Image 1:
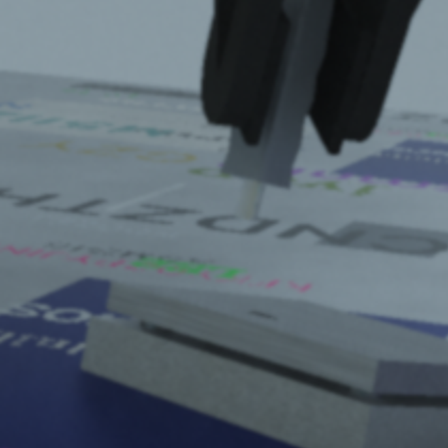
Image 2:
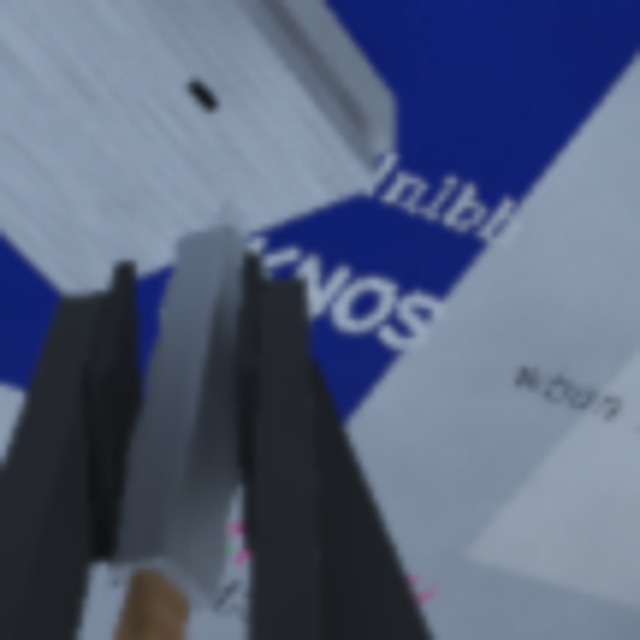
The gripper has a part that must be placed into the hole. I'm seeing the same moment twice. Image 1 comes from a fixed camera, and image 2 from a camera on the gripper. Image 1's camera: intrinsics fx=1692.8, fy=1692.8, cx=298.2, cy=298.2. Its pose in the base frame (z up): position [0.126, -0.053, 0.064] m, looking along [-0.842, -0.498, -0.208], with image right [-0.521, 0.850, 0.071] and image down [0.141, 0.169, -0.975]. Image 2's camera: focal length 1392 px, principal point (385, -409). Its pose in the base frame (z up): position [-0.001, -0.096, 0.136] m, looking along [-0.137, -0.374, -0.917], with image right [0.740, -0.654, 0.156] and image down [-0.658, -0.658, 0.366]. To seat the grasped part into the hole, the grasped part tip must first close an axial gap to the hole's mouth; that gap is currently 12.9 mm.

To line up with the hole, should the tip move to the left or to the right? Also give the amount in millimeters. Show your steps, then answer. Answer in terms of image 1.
Tip at (245, 219), hole at (262, 314)
Gap along the axis ≈ 12.9 mm
Pushed straight in, it lands at (228, 307)
Its miss has a component of 35.3 px to the left
Scale that way ≈ 7.01 px/mm
Offset = 35.3 / 7.01 = 5.0 mm
So: 5.0 mm right
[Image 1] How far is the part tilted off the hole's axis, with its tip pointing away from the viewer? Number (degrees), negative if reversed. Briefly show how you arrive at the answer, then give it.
If it were straight, the part would be seen about 88° from end-on
It's seen about 91° from end-on
Its back end leans 91 - 88 = 3° away from the viewer, so its tip points toward the viewer
So: -3
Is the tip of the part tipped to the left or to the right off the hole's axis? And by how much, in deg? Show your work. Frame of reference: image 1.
Tip at (245, 219)
30 mm back along its center line: (297, 14)
If it were straight, that would be at (285, 10)
The difference has a component of 12.9 px to the right
At about 7.07 px/mm, that's 12.9 / 7.07 = 1.8 mm
Its back end leans asin(1.8 / 30) = 3° that way, so its tip points to the left
So: 3 deg left
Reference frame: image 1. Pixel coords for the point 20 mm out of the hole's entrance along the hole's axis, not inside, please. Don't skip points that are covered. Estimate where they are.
(289, 176)
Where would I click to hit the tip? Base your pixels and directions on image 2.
(234, 208)
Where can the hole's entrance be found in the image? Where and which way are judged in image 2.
(203, 95)
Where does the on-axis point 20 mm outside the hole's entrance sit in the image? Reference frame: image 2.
(180, 252)
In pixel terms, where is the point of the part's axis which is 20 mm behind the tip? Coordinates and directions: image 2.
(197, 400)
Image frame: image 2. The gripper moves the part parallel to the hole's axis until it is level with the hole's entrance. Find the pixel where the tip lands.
(244, 111)
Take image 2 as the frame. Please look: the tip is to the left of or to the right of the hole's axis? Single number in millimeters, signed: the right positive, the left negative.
4.8
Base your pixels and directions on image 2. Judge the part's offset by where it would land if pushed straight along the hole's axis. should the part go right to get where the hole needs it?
no
